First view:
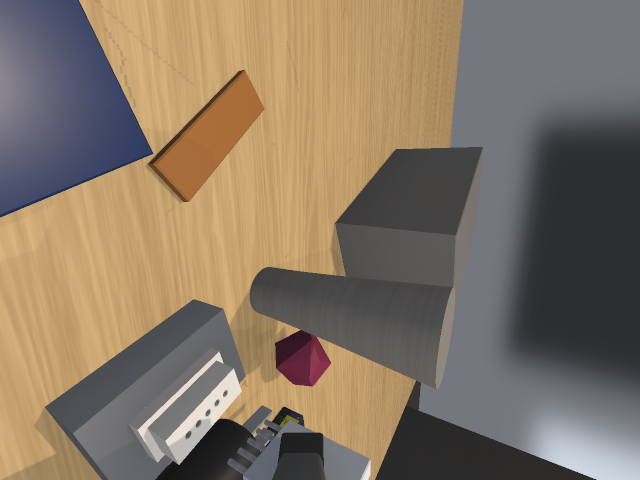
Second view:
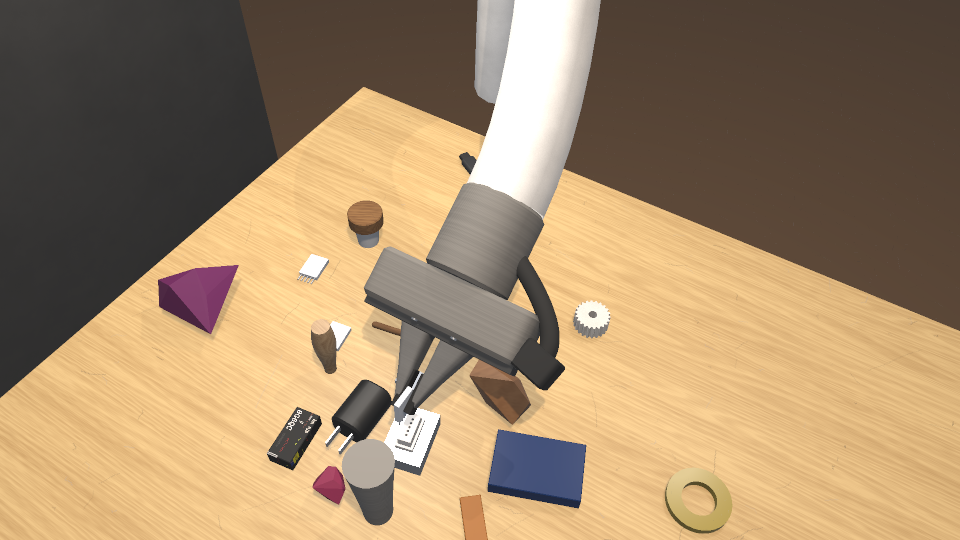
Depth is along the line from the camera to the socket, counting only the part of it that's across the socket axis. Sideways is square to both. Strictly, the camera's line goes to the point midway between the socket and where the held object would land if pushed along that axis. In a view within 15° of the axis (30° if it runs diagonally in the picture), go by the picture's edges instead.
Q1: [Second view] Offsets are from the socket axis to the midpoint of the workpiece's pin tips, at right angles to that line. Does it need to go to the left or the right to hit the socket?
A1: right
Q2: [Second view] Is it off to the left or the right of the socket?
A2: left
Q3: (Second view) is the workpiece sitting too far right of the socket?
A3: no
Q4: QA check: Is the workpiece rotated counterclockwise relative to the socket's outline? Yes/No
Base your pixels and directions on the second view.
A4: No
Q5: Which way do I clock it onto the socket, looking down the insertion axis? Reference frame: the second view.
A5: Counterclockwise
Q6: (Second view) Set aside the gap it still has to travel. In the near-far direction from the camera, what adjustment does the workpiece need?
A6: Move it nearer the camera.
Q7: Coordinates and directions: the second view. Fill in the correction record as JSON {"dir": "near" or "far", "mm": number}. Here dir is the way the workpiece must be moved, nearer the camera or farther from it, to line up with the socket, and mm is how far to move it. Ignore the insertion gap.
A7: {"dir": "near", "mm": 1}
